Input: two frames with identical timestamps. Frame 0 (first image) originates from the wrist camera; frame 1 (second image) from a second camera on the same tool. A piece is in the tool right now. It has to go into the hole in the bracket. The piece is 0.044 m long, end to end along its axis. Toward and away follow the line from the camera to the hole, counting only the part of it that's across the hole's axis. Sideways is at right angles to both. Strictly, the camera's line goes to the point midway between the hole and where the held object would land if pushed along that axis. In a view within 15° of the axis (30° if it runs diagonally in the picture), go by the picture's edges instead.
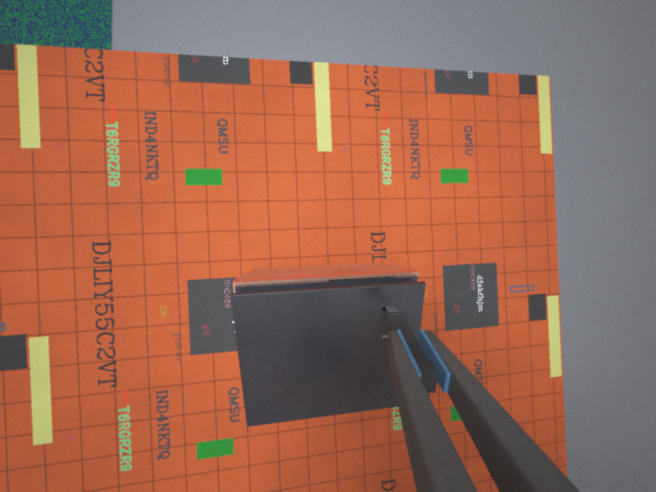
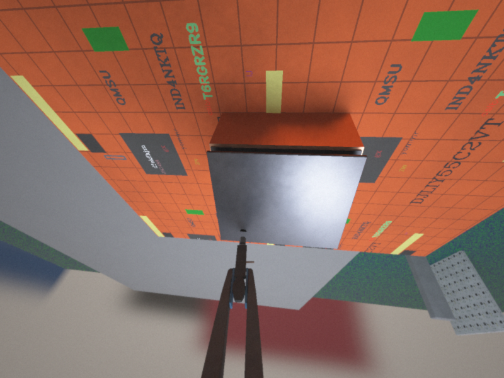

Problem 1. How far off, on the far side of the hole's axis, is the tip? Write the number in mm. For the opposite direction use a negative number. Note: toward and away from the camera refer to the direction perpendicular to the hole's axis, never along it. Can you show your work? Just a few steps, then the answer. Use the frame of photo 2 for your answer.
Photo 2: tip at (242, 237), hole at (243, 230)
Photo 1: tip at (390, 308), hole at (386, 309)
Let g be the gap along the axis, d the offset away from photo 2's camera, and s the offset to the right in photo 2
s ≈ 0.7 mm
In photo 2 it looks 4.8 mm out along the axis: 0.72 g + 0.69 d = 4.8
In photo 1 it looks 0.2 mm out along the axis: 0.59 g - 0.57 d - 0.57 s = 0.2
Solving: g = 3.9 mm, d = 2.9 mm
Answer: 2.9

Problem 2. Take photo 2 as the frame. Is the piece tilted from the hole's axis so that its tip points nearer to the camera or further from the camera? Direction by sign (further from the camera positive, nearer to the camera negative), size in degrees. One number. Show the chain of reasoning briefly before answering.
Tip at (242, 237)
30 mm back along its center line: (240, 276)
If it were straight, that would be at (234, 276)
The difference has a component of 0.7 px nearer to the camera
At about 0.98 px/mm, that's 0.7 / 0.98 = 0.7 mm
Its back end leans asin(0.7 / 30) = 1° that way, so its tip points further from the camera
Answer: 1
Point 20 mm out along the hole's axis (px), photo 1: (405, 336)
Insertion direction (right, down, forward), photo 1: [-0.14, -0.27, 0.95]
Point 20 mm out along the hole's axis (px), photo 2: (238, 253)
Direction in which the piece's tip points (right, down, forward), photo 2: [0.00, -0.55, 0.84]
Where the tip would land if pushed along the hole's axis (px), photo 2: (243, 233)
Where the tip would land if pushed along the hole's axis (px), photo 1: (387, 303)

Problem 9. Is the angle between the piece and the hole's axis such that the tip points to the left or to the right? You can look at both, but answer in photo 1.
Right

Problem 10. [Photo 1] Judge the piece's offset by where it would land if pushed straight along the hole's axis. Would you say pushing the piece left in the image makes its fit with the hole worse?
No

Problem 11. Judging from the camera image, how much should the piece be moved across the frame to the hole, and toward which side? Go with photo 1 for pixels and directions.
1.6 mm toward the left
